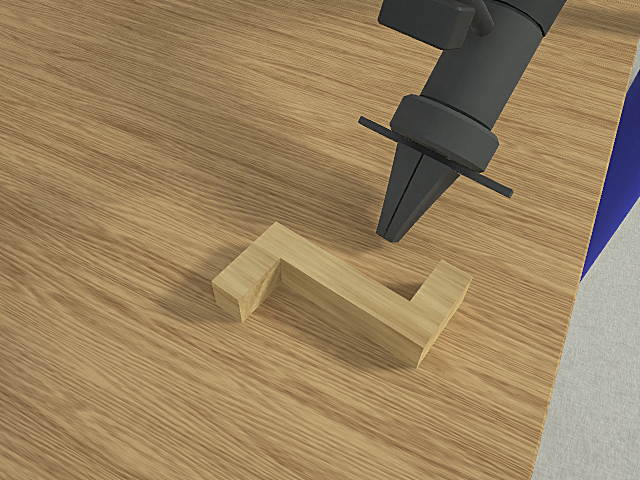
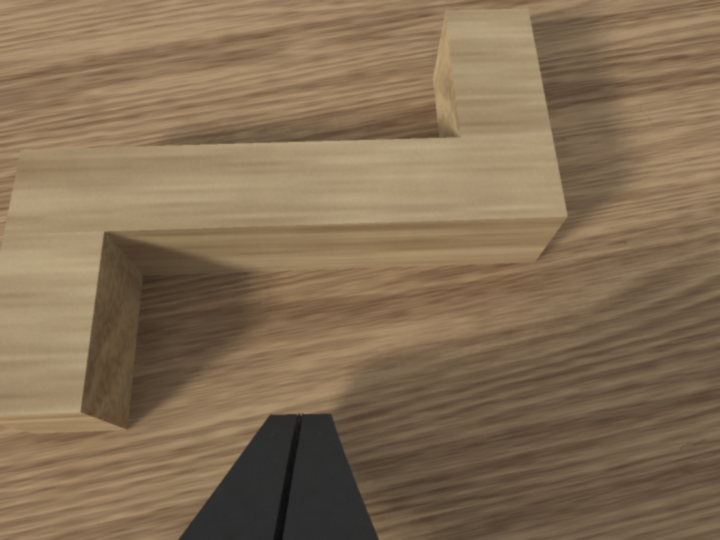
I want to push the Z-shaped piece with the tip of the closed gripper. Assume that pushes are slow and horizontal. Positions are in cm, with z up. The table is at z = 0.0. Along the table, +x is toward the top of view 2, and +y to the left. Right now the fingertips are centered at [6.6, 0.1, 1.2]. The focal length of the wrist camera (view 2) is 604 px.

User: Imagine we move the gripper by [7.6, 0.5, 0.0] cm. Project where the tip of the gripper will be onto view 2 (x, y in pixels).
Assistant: [295, 175]

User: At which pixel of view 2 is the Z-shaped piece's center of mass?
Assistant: [294, 209]

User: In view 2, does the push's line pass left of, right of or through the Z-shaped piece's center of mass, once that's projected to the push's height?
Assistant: Through it

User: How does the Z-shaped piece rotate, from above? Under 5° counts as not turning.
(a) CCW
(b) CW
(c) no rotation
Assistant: c
